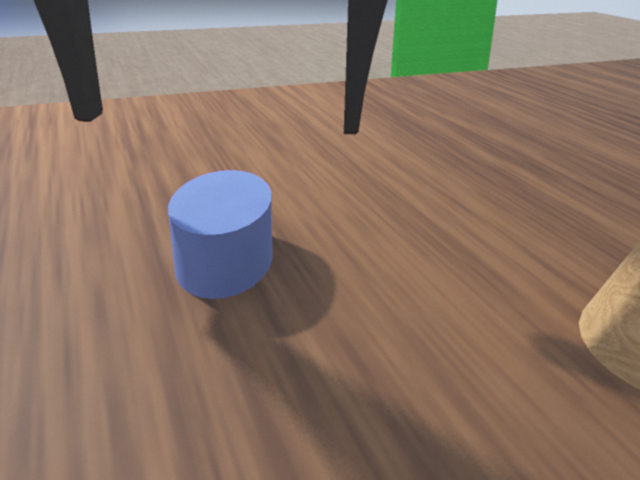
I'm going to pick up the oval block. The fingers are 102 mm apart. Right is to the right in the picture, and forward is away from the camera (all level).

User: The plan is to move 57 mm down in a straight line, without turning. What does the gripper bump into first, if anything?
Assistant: Nothing
